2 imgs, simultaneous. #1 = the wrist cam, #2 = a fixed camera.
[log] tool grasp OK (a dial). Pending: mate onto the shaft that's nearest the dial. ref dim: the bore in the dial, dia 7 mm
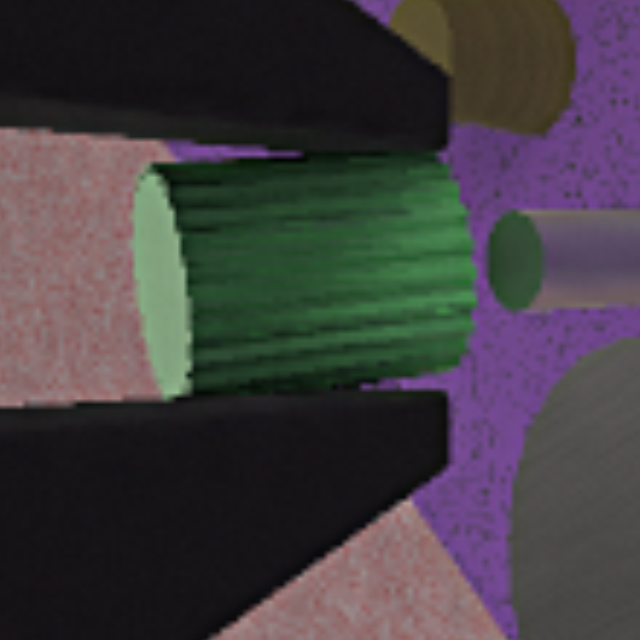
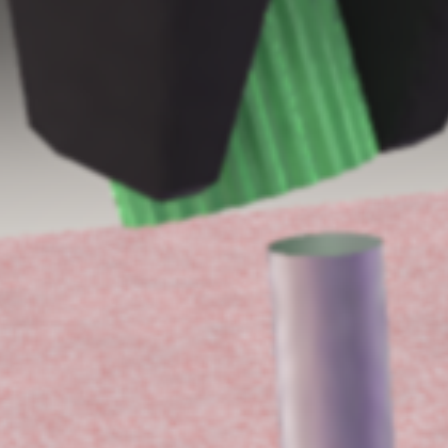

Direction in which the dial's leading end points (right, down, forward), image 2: [0.26, 0.93, 0.28]
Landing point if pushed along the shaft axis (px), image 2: (253, 235)
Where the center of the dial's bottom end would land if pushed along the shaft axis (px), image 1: (466, 258)
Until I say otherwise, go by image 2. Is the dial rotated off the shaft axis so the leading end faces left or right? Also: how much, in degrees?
Right, 12°
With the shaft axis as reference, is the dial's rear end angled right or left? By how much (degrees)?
Left, 12°
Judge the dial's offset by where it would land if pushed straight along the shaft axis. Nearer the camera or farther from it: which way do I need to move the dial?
Nearer the camera.
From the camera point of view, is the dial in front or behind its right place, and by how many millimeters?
Behind, 3.7 mm
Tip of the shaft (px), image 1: (514, 261)
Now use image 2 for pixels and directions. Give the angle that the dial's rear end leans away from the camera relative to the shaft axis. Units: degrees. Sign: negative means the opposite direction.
5
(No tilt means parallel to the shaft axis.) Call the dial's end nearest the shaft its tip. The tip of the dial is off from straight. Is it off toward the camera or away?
toward
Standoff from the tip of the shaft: 2.6 mm
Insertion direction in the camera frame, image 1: [0.73, -0.04, 0.68]
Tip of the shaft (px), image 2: (325, 244)
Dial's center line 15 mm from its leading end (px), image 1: (205, 283)
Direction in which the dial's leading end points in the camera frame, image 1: [0.85, -0.11, 0.51]
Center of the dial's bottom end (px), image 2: (250, 189)
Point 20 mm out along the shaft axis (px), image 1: (227, 269)
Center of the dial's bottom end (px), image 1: (433, 259)
